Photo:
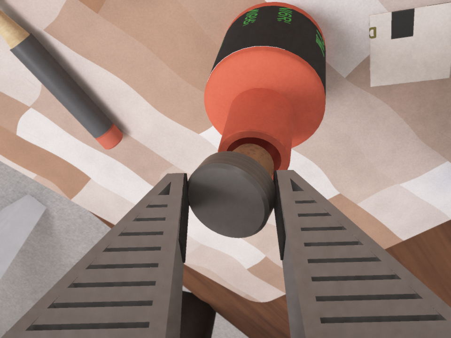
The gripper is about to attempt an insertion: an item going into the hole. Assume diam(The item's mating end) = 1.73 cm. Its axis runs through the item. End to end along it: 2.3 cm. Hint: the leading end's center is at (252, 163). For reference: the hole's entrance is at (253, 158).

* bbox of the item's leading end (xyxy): [231, 143, 273, 182]
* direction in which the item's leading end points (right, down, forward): [0.37, -0.48, 0.79]
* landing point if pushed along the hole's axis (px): (253, 158)
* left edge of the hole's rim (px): (225, 153)
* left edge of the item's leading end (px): (231, 157)

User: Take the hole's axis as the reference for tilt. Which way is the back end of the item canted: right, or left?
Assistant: It's canted left.

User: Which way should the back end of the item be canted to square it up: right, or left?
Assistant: It should be canted right.
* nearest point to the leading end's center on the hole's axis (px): (252, 163)

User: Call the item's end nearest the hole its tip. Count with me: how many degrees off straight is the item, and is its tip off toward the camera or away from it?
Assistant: 11 degrees, away from the camera.

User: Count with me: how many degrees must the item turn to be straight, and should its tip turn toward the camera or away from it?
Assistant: 11 degrees, toward the camera.
